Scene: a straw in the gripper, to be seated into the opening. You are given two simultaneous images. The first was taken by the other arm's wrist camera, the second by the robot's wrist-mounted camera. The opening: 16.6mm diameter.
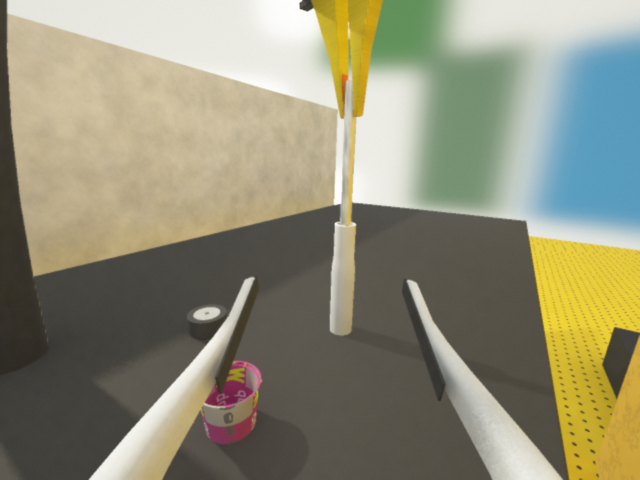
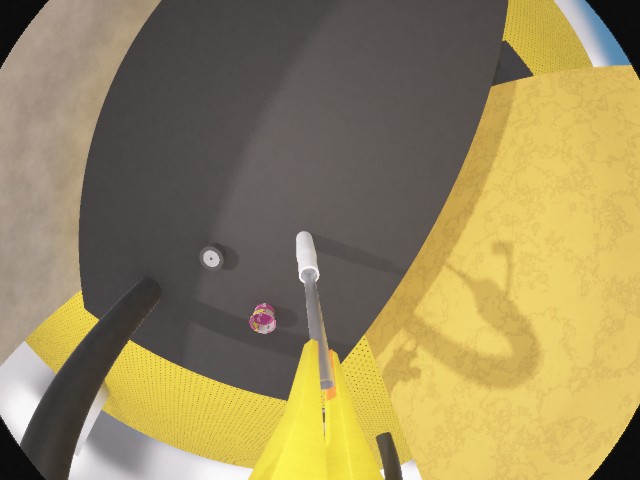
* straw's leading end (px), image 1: (345, 224)
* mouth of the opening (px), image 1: (345, 223)
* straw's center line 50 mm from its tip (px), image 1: (347, 171)
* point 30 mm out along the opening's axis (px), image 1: (346, 192)
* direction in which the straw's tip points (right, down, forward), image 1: [-0.02, 0.96, 0.27]
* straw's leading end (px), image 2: (309, 277)
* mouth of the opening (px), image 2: (309, 275)
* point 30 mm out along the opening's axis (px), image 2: (311, 291)
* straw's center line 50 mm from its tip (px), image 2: (313, 307)
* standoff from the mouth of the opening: 0 mm
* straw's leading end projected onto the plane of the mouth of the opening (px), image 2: (309, 277)
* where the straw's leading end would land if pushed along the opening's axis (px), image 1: (345, 224)

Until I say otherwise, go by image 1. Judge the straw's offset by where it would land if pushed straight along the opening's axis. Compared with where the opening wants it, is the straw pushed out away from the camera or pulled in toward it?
Pulled in

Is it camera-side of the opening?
Yes.
